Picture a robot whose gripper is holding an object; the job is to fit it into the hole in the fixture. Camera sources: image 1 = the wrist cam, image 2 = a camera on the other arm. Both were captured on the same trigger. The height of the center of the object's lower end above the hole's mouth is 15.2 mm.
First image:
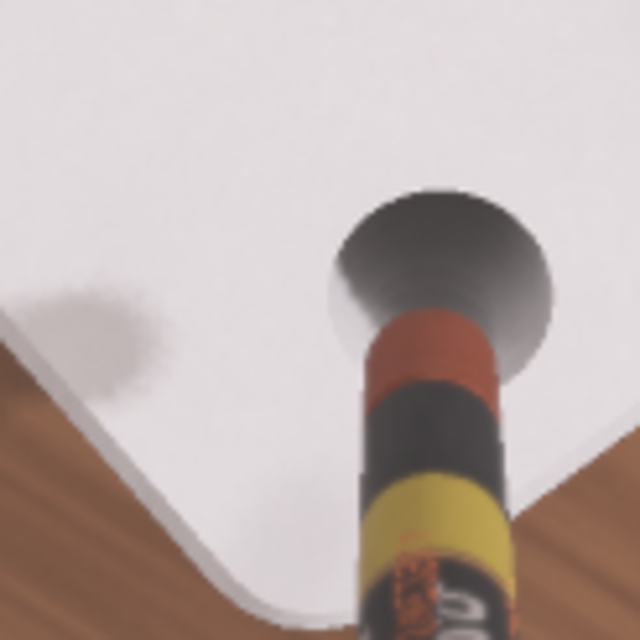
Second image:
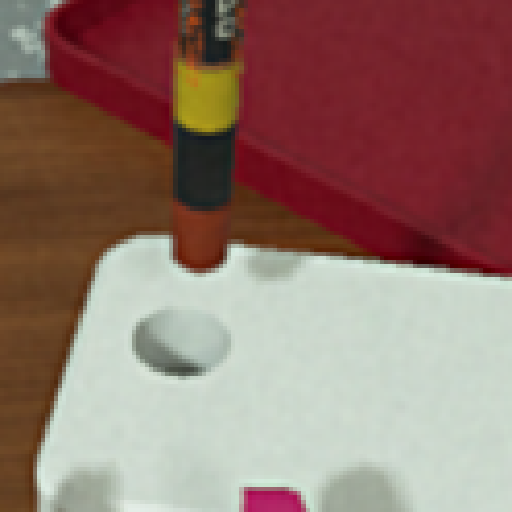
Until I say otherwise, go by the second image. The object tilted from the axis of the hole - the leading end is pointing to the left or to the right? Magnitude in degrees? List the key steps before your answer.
Leading end at (199, 260)
30 mm back along its center line: (209, 54)
If it were straight, that would be at (209, 54)
The difference has a component of 0.2 px to the left
At about 9.09 px/mm, that's 0.2 / 9.09 = 0.0 mm
Its rear end leans asin(0.0 / 30) = 0° that way
Answer: 0 degrees

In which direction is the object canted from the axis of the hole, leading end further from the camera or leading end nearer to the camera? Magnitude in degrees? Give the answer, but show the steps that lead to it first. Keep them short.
If it were straight, the object would be seen about 49° from end-on
It's seen about 49° from end-on
Its rear end leans 49 - 49 = 0°
Answer: 0 degrees

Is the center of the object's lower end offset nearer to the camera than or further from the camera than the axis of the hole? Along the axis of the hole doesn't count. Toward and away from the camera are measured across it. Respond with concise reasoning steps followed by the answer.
The second image: leading end at (199, 260), hole at (181, 341)
The first image: leading end at (430, 364), hole at (440, 297)
Let g be the gap along the axis, d the offset away from the second image's camera, and s the offset to the right in the second image
s ≈ 1.9 mm
In the second image it looks 10.2 mm out along the axis: 0.71 g + 0.7 d - 0.01 s = 10.2
In the first image it looks -0.7 mm across the axis (right is positive): -0.72 d - 0.69 s = -0.7
Solving: g = 15.2 mm, d = -0.8 mm
Answer: Nearer
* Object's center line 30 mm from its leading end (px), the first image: (436, 622)
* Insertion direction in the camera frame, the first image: [0.02, -0.20, 0.98]
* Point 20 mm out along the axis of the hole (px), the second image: (185, 225)
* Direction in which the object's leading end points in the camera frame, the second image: [-0.04, 0.74, 0.67]
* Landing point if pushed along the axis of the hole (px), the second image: (195, 346)
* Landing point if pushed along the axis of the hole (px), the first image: (428, 265)
